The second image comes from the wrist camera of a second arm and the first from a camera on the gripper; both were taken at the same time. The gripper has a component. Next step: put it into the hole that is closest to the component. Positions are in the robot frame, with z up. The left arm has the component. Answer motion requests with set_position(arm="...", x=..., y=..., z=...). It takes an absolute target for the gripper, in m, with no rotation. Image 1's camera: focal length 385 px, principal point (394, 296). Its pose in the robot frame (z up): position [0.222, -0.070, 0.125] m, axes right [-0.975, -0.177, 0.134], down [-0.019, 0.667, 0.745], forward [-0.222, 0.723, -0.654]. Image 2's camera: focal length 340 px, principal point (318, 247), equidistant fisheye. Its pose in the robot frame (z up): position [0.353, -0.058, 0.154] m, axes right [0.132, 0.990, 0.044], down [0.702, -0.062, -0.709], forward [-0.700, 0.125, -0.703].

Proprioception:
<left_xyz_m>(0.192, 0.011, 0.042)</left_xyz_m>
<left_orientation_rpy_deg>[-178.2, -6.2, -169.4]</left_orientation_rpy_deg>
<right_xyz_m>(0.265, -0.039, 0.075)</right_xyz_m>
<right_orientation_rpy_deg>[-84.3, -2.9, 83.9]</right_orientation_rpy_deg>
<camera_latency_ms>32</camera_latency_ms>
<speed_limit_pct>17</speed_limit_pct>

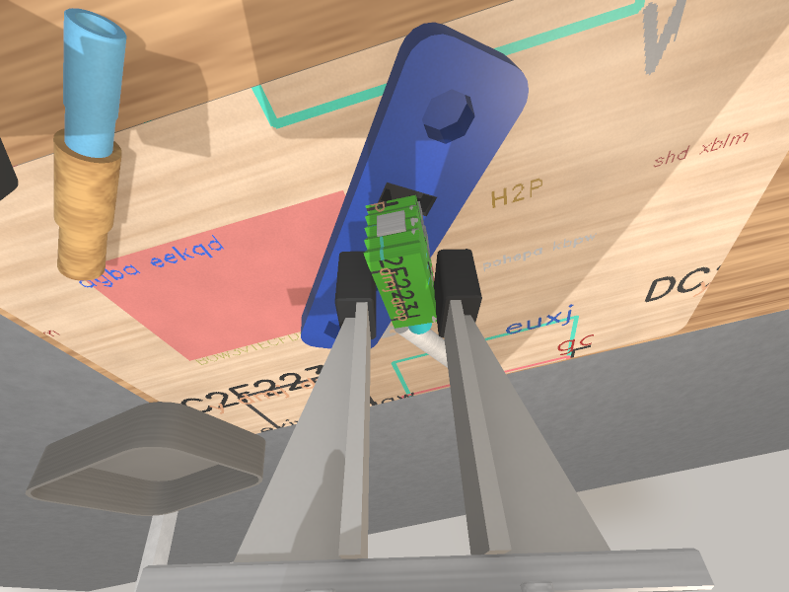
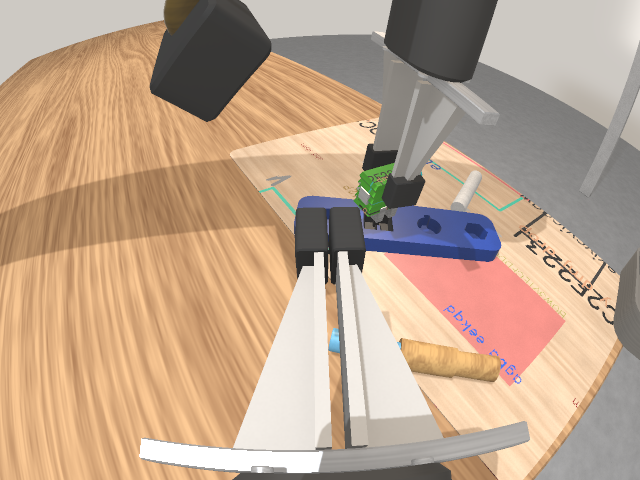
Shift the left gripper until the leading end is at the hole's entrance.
set_position(arm="left", x=0.190, y=0.013, z=0.033)
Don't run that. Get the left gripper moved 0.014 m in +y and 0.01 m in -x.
set_position(arm="left", x=0.182, y=0.025, z=0.042)
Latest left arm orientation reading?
[-178.2, -6.2, -169.4]
